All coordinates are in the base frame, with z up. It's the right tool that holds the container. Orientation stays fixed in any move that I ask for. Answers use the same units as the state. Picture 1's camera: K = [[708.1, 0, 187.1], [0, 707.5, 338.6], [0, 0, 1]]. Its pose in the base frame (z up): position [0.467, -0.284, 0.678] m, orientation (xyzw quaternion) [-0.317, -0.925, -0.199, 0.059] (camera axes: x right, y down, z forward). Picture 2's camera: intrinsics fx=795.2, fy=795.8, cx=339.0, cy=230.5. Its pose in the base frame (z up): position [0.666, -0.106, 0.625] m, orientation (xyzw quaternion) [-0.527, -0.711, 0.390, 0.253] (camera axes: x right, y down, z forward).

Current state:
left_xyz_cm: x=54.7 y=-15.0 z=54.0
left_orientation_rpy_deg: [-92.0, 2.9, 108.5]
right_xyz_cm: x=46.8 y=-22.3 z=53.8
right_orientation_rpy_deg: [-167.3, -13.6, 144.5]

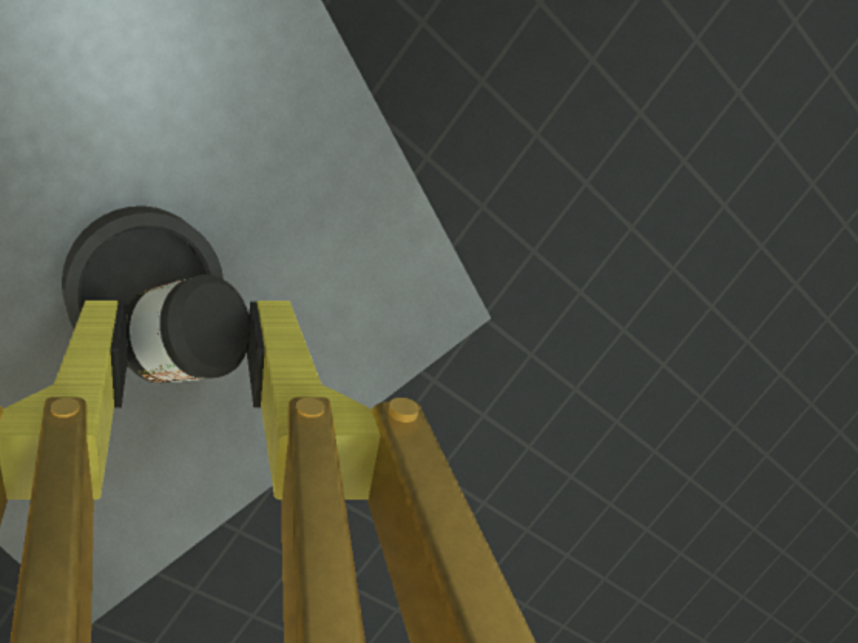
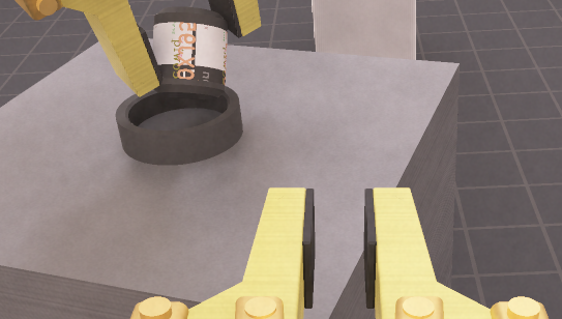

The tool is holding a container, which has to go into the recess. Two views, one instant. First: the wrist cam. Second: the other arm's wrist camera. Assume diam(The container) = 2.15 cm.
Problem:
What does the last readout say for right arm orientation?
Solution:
[-167.3, -13.6, 144.5]

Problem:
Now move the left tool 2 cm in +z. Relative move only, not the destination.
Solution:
x=0.0 y=0.0 z=2.0
